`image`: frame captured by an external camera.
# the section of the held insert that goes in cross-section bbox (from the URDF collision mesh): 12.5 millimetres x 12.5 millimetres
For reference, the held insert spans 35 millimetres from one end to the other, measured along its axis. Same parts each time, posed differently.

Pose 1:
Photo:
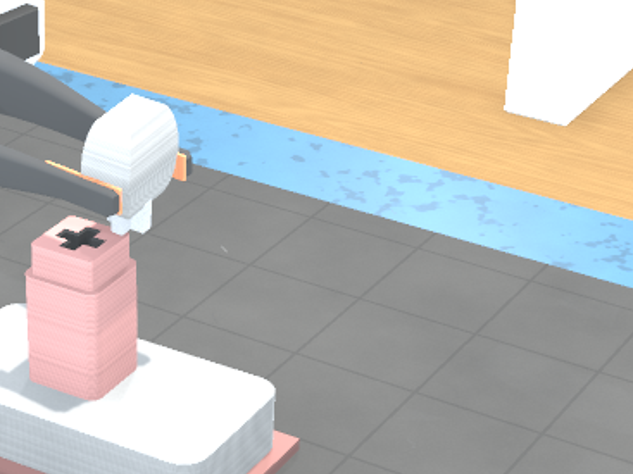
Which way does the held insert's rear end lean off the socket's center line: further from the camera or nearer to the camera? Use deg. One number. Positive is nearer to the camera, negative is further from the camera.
5
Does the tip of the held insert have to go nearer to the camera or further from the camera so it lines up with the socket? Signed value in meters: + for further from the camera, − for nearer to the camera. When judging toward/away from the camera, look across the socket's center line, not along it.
-0.0042
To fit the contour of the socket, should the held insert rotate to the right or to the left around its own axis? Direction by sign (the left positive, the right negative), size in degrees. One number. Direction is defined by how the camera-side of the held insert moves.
0
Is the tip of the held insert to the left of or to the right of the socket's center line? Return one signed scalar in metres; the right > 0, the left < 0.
0.0136
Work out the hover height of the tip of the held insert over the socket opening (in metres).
0.0020

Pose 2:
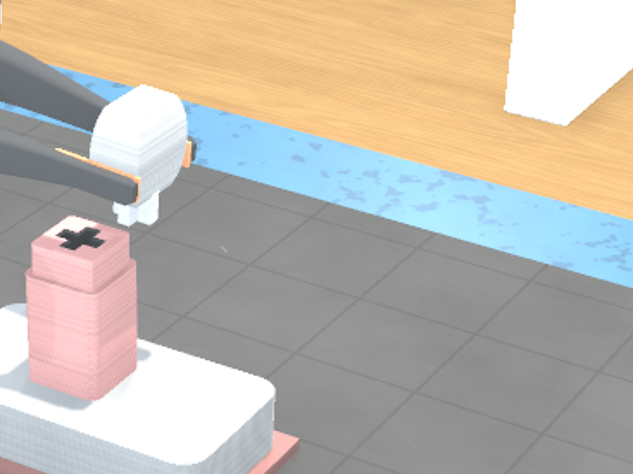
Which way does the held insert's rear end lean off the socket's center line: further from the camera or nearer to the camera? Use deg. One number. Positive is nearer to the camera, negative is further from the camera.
1
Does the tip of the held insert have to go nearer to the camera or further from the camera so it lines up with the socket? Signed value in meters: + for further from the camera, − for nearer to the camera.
-0.0043
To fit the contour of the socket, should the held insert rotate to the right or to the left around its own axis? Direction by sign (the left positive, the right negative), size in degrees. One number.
-1
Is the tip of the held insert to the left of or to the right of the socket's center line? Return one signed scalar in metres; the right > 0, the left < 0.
0.0154
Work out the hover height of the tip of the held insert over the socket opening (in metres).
0.0044

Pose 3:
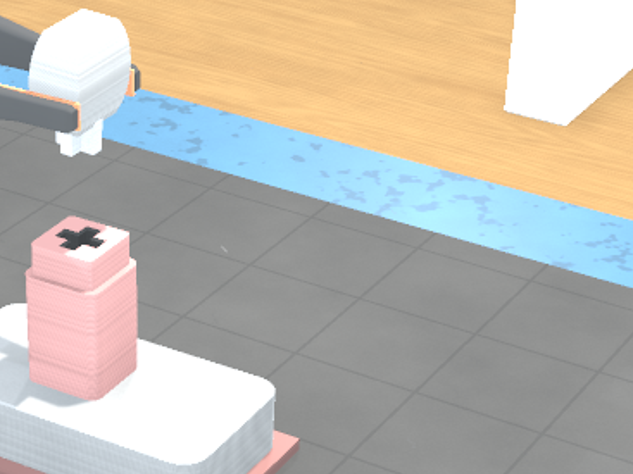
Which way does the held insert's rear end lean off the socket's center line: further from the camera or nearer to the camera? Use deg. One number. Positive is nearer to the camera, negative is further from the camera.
2
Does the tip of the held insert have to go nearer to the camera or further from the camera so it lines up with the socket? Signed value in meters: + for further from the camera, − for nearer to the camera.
0.0000
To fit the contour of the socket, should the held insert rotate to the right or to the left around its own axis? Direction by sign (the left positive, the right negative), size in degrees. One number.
0
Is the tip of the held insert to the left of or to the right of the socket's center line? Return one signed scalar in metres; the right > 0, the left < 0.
0.0000
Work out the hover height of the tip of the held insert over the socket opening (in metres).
0.0279

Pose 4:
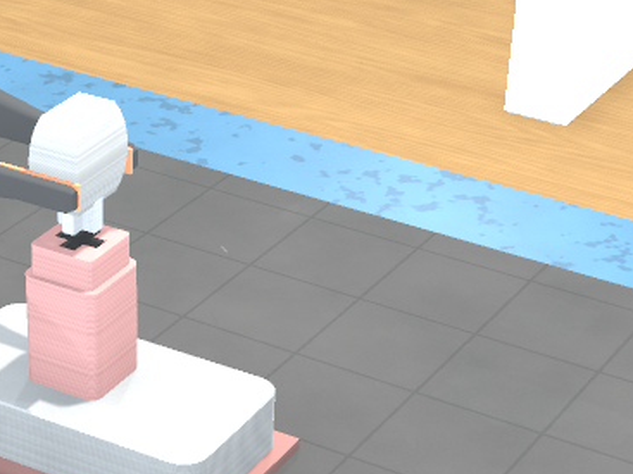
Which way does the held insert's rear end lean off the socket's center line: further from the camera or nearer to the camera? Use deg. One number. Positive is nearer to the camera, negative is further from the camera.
0
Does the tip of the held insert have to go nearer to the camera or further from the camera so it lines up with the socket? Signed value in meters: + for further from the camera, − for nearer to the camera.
0.0000
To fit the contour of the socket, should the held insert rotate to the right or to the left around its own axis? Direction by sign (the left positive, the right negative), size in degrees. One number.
0
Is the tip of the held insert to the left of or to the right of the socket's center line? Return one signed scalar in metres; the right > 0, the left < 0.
0.0000
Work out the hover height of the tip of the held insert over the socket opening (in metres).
0.0040

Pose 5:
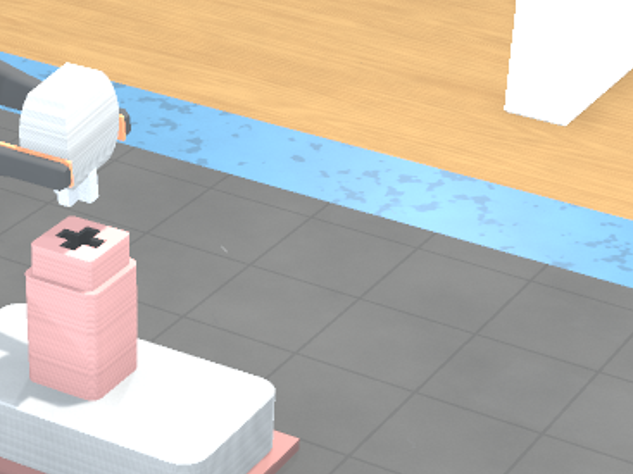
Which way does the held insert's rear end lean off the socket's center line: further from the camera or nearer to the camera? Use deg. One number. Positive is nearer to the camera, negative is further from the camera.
6
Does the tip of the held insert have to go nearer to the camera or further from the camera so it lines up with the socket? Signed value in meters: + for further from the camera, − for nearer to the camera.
-0.0021
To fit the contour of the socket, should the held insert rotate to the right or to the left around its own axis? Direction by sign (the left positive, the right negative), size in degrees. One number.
0
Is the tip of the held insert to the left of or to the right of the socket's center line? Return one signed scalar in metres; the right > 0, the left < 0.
-0.0009
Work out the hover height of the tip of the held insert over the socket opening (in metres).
0.0123

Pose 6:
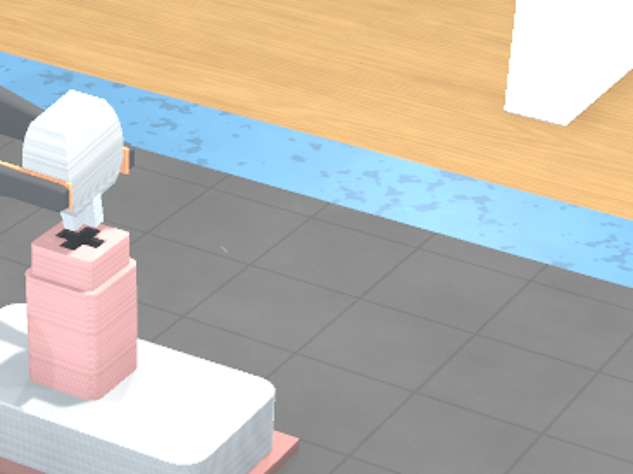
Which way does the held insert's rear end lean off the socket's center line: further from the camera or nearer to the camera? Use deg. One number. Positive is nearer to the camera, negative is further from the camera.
8
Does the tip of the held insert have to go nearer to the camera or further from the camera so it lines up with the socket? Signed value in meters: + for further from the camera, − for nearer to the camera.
-0.0041
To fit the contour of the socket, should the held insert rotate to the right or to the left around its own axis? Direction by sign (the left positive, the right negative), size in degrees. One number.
-3
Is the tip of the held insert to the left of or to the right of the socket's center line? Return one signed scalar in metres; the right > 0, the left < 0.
0.0006
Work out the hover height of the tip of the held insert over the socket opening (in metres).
0.0040

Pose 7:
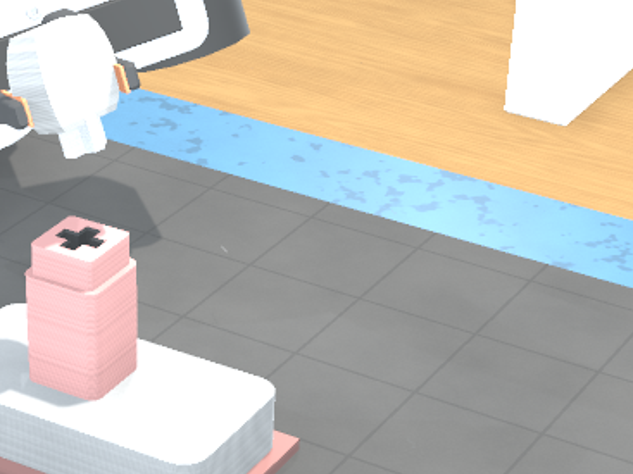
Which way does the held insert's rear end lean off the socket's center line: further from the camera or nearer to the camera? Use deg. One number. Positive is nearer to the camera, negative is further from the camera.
-14
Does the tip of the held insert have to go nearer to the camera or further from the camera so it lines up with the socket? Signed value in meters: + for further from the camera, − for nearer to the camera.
-0.0034
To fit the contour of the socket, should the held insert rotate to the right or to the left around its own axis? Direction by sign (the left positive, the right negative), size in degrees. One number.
-15
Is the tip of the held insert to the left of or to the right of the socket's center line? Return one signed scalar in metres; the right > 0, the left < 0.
0.0022
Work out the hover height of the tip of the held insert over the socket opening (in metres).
0.0250

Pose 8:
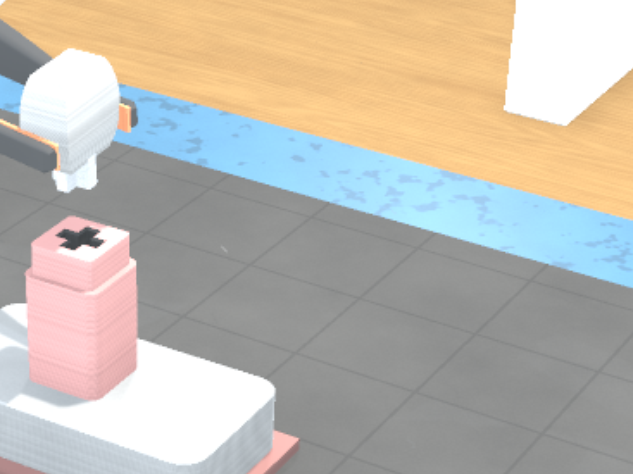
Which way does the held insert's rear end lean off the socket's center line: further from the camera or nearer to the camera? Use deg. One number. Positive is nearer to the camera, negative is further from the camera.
3
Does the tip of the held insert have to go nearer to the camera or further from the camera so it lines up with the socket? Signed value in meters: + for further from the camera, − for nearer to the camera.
-0.0055
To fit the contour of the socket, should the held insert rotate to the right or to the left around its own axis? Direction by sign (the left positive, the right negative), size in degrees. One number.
-1
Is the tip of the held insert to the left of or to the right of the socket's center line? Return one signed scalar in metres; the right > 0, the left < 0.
-0.0012
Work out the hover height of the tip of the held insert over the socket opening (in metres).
0.0147
